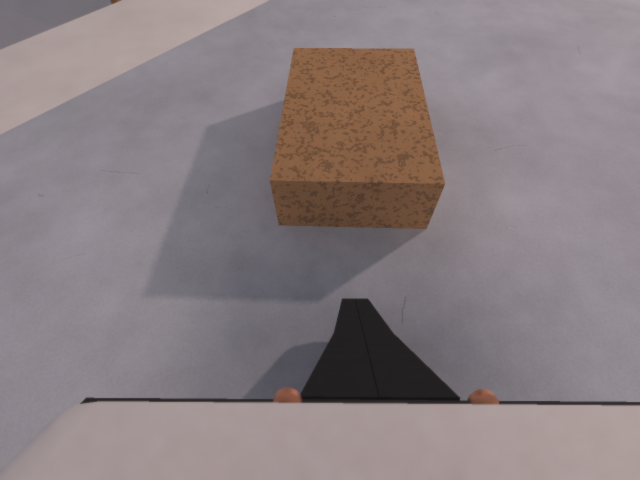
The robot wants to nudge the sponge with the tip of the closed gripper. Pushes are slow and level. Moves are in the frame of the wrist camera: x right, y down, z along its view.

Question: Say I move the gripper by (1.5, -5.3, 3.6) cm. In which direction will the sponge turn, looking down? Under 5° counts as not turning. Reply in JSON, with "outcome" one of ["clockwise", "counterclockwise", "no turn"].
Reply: {"outcome": "counterclockwise"}
